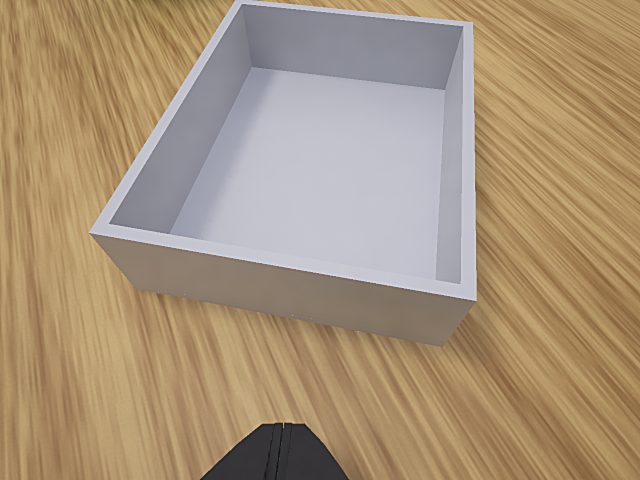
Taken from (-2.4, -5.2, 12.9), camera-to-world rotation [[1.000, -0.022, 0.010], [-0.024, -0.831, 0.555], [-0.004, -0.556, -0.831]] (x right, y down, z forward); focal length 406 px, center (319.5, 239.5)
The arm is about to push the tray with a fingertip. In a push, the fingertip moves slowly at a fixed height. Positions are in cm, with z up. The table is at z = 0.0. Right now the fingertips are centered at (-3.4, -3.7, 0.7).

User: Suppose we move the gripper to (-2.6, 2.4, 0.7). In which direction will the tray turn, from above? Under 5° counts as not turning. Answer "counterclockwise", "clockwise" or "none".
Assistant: none

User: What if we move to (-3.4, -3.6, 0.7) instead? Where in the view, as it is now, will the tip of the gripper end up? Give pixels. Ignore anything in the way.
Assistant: (284, 442)

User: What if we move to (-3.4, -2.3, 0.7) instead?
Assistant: (285, 391)

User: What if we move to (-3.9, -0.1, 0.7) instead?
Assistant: (270, 321)
